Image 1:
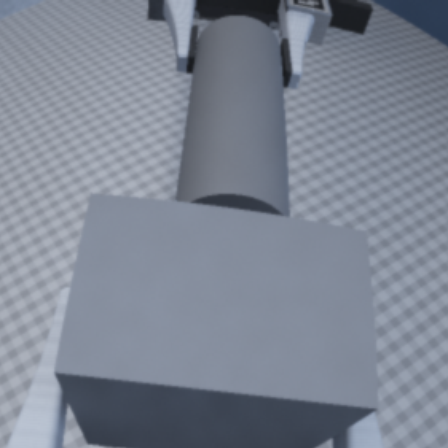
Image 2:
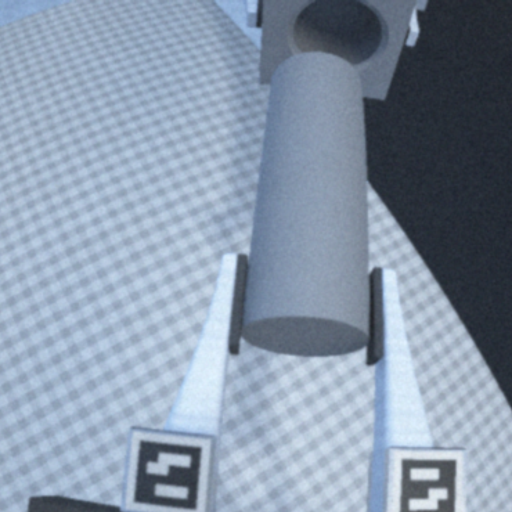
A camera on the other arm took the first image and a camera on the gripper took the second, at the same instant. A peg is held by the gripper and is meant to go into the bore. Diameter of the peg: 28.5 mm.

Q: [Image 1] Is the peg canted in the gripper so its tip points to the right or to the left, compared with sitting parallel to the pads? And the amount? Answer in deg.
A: left, 0.7°
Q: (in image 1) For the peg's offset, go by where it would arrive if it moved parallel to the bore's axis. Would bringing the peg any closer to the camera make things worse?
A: No
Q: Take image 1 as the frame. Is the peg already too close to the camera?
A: No
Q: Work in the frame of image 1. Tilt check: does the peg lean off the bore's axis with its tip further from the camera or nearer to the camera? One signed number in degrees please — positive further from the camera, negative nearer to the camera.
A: -1.9
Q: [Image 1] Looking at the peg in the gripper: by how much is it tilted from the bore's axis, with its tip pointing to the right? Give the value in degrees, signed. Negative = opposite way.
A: -0.5
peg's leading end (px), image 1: (231, 233)
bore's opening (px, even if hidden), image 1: (205, 280)
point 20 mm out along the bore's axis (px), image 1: (210, 205)
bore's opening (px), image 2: (337, 36)
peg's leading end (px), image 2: (316, 87)
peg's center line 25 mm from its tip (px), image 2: (314, 142)
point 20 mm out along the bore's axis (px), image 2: (340, 69)
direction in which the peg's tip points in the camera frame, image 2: [0.08, -0.95, 0.31]
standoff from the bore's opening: 19 mm
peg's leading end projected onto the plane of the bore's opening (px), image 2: (316, 54)
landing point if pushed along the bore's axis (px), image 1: (227, 303)
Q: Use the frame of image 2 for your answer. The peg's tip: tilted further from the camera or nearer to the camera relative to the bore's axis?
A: nearer
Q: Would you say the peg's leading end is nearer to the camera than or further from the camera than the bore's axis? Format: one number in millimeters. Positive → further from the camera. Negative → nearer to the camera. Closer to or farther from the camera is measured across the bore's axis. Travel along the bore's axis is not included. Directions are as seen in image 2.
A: +8
